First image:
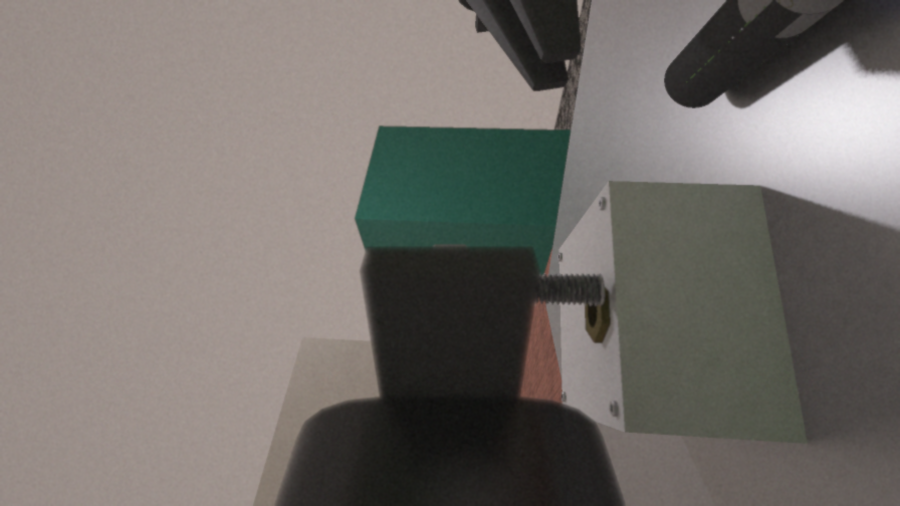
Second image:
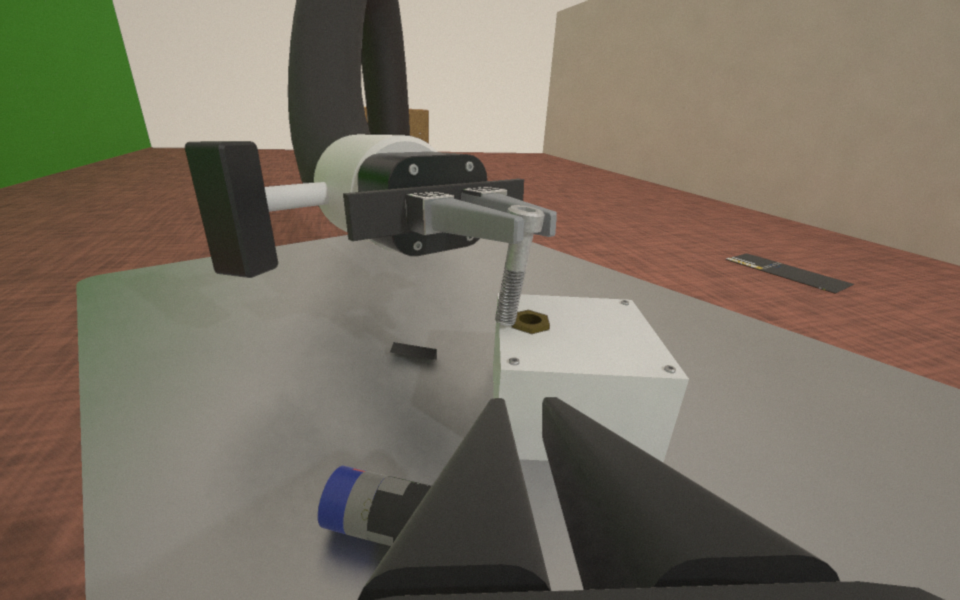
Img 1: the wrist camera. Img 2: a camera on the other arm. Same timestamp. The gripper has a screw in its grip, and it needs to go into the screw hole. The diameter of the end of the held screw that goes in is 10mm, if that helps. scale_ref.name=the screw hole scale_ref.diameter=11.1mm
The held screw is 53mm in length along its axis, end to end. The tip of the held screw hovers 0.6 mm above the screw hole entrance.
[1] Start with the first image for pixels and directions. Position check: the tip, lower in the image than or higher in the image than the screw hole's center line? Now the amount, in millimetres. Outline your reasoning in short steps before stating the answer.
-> Tip at (601, 289), screw hole at (592, 311)
Gap along the axis ≈ 0.6 mm
Pushed straight in, it lands at (603, 289)
Its miss has a component of 21.7 px toward the top of the picture
Scale that way ≈ 3.19 px/mm
Offset = 21.7 / 3.19 = 6.8 mm
=> higher, 6.8 mm
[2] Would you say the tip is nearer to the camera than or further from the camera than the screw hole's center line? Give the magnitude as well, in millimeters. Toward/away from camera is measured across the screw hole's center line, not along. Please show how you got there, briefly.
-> The first image: tip at (601, 289), screw hole at (592, 311)
The second image: tip at (504, 320), screw hole at (530, 318)
Let g be the gap along the axis, d the offset away from the first image's camera, and s the offset downward in the first image
s ≈ -6.8 mm
In the first image it looks -2.6 mm out along the axis: 0.96 g + 0.28 d + 0.01 s = -2.6
In the second image it looks -11.6 mm across the axis (right is positive): 1.0 d + 0.06 s = -11.6
Solving: g = 0.6 mm, d = -11.2 mm
=> nearer, 11.2 mm
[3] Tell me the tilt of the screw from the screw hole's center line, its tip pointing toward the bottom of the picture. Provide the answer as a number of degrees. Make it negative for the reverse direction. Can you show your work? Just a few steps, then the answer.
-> Tip at (601, 289)
10 mm back along its center line: (567, 289)
If it were straight, that would be at (567, 288)
The difference has a component of 0.9 px toward the bottom of the picture
At about 3.29 px/mm, that's 0.9 / 3.29 = 0.3 mm
Its tail end leans asin(0.3 / 10) = 2° that way, so its tip points toward the top of the picture
=> -2
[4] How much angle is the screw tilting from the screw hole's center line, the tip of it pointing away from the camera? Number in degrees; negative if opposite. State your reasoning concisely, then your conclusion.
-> If it were straight, the screw would be seen about 73° from end-on
It's seen about 78° from end-on
Its tail end leans 78 - 73 = 5° further from the camera, so its tip points nearer to the camera
=> -5
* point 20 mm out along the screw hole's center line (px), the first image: (530, 308)
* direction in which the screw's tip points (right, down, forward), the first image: [0.99, 0.00, -0.15]
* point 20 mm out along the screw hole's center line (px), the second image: (534, 280)
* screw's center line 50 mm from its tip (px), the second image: (525, 216)
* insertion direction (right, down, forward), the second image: [-0.05, 0.91, 0.42]
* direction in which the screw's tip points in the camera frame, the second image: [-0.15, 0.90, 0.41]
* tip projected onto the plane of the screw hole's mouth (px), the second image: (504, 322)
